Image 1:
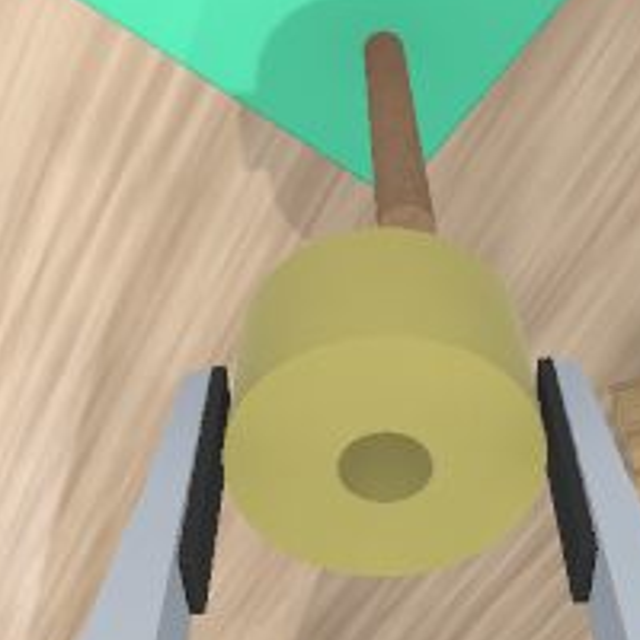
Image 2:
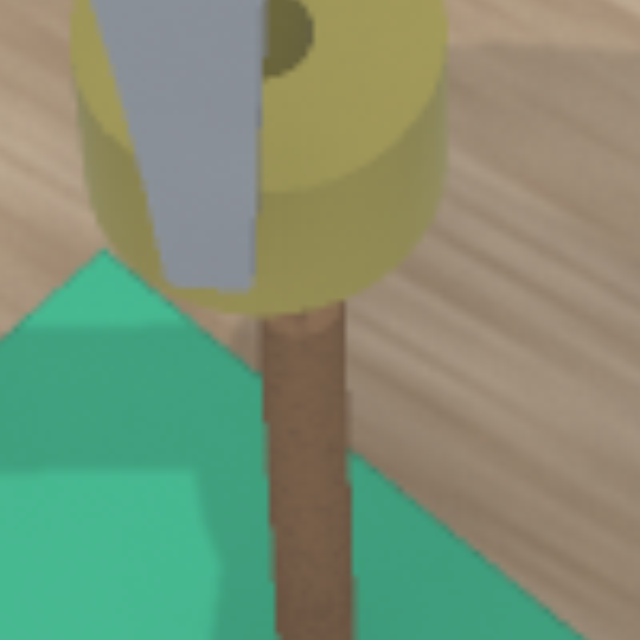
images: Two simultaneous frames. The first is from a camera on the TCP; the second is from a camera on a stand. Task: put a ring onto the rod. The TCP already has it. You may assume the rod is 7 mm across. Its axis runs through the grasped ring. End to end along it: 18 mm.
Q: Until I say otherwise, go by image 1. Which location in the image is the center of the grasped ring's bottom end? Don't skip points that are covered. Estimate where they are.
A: [381, 348]
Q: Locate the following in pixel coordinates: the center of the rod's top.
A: [407, 236]
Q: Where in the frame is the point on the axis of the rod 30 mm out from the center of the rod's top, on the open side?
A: [426, 390]
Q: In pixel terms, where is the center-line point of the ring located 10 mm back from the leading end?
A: [383, 412]
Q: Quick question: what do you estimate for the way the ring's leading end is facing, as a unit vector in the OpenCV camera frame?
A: [-0.01, -0.50, 0.87]
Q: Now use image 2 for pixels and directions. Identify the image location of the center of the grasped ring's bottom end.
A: [265, 160]
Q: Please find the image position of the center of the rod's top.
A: [299, 290]
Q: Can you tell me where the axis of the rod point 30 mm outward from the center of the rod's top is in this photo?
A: [289, 80]
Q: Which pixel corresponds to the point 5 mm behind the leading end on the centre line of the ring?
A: [263, 125]
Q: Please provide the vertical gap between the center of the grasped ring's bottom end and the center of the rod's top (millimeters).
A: 25.0 mm
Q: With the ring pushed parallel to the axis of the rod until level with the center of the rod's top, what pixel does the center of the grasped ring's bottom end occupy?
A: [275, 332]
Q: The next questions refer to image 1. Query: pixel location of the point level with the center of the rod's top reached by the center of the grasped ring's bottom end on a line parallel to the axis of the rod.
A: [373, 226]
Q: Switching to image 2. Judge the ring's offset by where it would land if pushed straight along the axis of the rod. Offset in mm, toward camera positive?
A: 3.8 mm
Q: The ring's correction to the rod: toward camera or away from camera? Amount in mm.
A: Away from camera, 3.8 mm.
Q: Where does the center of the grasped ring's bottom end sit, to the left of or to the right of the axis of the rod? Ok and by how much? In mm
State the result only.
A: Left, 2.1 mm
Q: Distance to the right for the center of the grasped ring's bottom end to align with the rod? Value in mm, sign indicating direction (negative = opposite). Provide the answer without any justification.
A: +2.1
